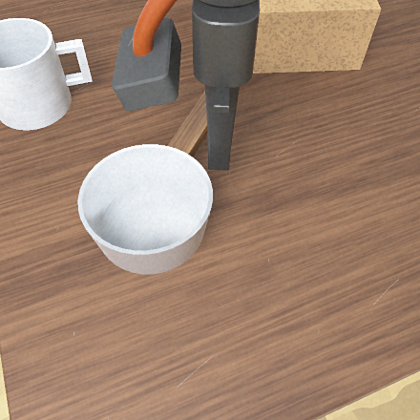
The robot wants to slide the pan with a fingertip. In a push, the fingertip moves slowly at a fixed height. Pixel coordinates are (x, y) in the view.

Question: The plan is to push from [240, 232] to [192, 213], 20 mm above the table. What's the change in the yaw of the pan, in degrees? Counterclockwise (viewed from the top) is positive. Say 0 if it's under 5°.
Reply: 0
